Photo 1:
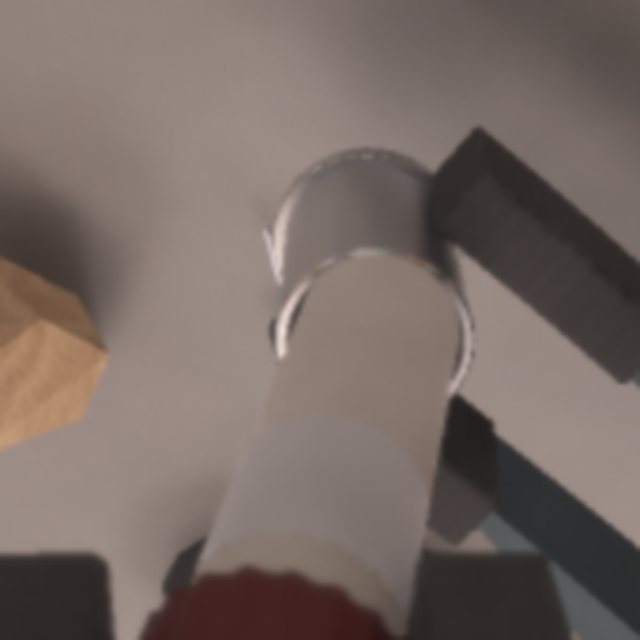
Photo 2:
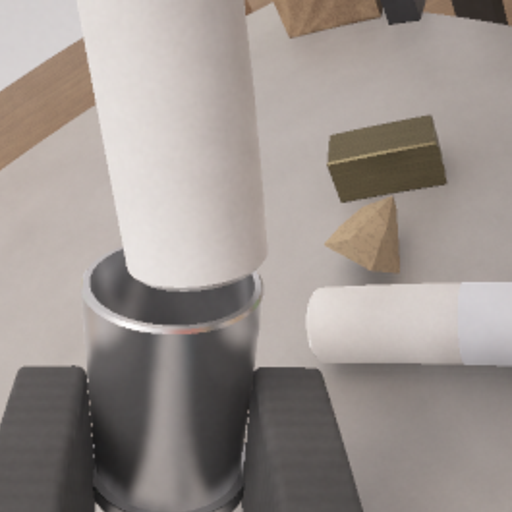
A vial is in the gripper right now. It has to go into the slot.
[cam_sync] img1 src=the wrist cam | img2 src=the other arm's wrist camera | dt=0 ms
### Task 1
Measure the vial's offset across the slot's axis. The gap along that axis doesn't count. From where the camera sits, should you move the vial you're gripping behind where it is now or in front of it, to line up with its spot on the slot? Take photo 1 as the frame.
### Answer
Behind

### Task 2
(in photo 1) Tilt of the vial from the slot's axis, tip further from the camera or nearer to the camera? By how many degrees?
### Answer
nearer, 3 degrees

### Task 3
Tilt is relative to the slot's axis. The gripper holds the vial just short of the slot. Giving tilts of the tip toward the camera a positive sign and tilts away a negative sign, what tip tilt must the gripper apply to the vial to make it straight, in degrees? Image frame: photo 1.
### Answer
-3°

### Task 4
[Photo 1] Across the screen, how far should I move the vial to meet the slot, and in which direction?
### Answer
1.0 mm to the left

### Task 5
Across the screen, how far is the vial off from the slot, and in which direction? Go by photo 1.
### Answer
1.0 mm to the right

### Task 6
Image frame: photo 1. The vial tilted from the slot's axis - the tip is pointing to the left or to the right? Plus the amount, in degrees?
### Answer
right, 10 degrees

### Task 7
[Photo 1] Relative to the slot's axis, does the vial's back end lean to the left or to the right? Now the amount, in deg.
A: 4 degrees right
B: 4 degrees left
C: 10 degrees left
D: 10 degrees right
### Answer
C
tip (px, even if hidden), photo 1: (381, 321)
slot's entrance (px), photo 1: (375, 343)
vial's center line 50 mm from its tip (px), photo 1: (301, 594)
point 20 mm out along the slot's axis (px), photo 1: (380, 424)
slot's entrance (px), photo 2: (172, 278)
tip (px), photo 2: (197, 262)
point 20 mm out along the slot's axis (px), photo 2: (175, 132)
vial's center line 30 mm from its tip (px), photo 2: (165, 33)
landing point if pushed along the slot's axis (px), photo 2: (197, 272)
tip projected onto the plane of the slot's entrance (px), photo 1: (381, 315)

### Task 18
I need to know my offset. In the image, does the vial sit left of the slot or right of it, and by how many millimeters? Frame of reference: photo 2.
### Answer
Right of it, 3.2 mm

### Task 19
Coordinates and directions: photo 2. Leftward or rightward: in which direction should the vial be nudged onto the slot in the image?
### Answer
Leftward
